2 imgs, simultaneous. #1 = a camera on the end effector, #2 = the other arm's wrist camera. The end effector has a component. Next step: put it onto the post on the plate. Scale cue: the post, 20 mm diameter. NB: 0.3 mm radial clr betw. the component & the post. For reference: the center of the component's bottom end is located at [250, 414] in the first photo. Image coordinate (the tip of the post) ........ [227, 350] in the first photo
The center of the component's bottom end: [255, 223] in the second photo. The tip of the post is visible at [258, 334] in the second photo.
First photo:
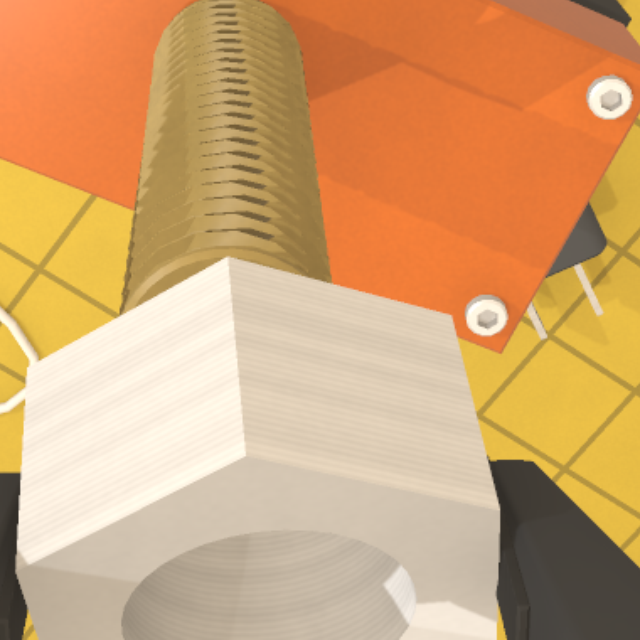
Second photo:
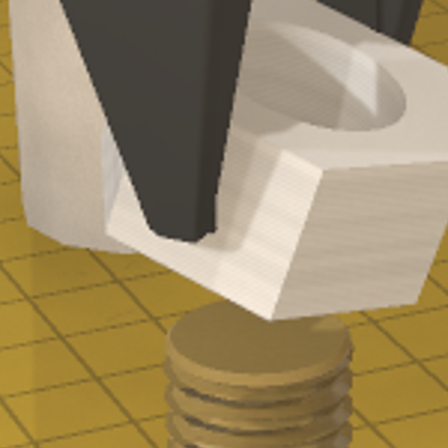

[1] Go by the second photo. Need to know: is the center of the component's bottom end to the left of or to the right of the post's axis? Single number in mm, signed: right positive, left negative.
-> -0.1
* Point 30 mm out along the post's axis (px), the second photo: [255, 50]
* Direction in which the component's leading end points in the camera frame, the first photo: [-0.08, -0.60, 0.80]
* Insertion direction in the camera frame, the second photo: [0.01, 0.82, 0.57]

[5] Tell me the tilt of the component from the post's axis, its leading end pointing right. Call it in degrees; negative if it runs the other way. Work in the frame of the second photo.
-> -17

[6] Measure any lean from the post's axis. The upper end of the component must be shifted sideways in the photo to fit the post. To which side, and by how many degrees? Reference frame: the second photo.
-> Left, 17°

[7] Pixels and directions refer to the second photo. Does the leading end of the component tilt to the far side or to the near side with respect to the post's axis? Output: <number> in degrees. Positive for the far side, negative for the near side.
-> 6

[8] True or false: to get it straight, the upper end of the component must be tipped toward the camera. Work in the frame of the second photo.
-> False
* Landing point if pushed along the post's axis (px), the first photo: [248, 337]
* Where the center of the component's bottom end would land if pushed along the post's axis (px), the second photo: [256, 324]
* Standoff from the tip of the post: 11.3 mm
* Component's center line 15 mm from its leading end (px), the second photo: [300, 92]
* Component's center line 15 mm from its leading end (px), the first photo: [267, 590]
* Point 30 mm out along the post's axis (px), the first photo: [226, 596]

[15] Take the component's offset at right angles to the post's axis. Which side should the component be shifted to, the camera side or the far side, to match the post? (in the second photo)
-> The camera side, 2.2 mm.

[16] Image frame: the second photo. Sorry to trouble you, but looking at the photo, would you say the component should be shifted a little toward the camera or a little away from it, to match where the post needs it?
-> toward
